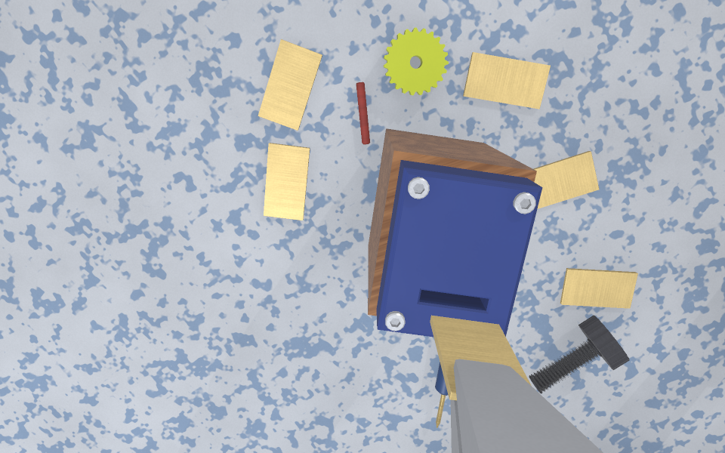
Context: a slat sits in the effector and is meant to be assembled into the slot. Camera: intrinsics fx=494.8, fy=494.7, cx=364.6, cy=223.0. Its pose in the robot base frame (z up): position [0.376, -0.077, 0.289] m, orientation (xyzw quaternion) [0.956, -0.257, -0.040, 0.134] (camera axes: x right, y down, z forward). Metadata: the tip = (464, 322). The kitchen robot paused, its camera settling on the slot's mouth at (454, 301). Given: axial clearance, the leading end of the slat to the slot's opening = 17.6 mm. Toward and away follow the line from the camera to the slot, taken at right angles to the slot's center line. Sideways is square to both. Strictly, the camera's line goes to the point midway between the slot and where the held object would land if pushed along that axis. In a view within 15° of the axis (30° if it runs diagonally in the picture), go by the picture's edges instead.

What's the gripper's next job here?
It's lined up and straight, so slide it straight in.
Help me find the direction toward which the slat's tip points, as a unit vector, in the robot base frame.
[0.00, 0.00, -1.00]
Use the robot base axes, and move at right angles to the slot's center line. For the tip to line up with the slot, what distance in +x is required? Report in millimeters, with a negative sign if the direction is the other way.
-1
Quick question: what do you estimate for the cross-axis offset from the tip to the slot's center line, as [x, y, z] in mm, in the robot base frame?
[-0.6, -0.7, 0.0]
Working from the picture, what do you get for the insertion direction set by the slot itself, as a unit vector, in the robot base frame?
[0.00, 0.00, -1.00]
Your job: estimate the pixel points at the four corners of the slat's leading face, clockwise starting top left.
(431, 315), (498, 324), (497, 330), (429, 321)
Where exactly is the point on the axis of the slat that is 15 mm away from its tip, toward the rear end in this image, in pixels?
(474, 347)
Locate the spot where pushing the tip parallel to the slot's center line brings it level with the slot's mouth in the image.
(454, 298)
